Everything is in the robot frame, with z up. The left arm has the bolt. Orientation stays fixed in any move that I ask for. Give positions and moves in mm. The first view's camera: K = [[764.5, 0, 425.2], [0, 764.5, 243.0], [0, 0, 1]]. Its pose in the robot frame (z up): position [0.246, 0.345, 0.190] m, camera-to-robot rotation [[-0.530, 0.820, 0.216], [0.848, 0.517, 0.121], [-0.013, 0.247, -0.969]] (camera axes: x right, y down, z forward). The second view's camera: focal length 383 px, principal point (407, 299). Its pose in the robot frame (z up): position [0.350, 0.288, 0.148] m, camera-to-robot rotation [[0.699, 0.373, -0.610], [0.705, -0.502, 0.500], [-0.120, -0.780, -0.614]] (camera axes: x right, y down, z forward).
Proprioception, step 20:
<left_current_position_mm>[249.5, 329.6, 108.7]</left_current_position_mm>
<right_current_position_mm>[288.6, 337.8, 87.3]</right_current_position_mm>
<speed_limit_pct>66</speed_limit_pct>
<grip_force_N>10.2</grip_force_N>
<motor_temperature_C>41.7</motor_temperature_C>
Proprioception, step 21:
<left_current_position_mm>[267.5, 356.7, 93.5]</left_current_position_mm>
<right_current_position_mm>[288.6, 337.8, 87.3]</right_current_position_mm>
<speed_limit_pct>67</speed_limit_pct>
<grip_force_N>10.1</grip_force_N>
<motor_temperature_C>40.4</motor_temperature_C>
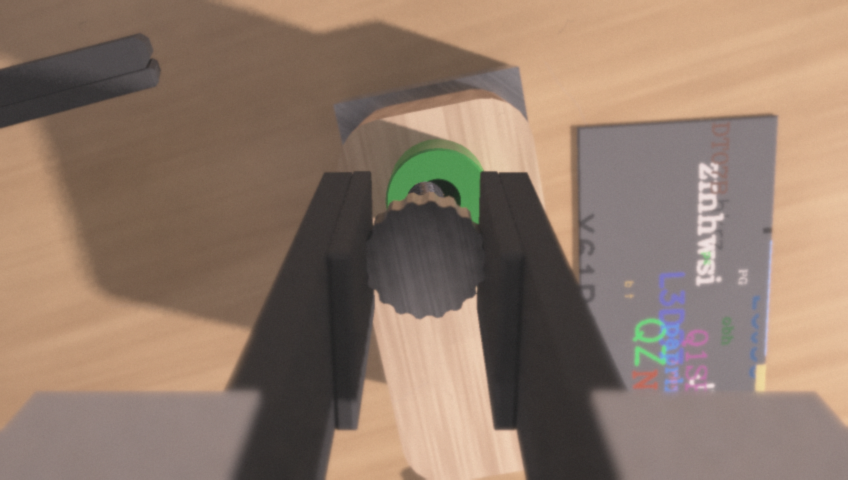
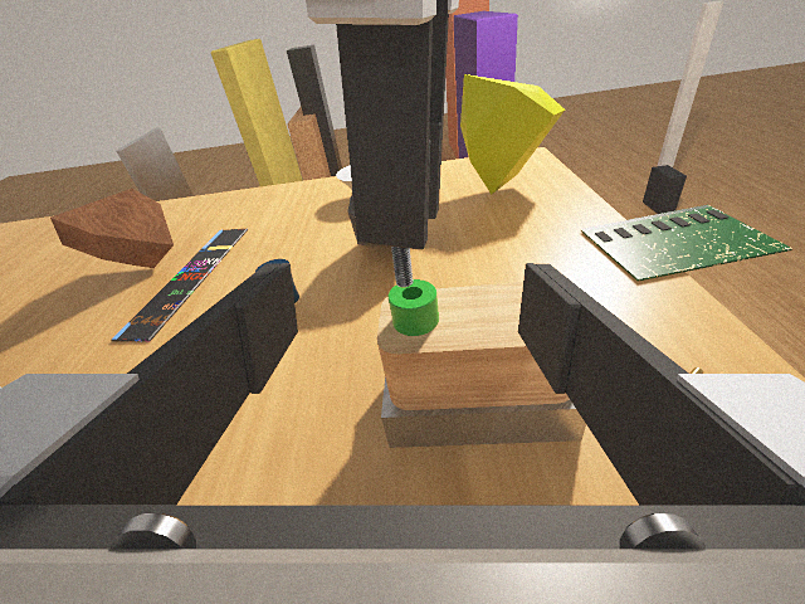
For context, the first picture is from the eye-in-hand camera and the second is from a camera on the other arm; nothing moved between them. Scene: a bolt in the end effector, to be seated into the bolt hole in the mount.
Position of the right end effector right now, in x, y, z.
[288.6, 337.8, 87.3]

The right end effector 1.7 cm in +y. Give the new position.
[288.6, 354.8, 87.3]

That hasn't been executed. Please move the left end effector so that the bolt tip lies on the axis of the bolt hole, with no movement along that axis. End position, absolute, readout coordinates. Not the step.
[267.6, 359.2, 93.5]

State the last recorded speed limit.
67%
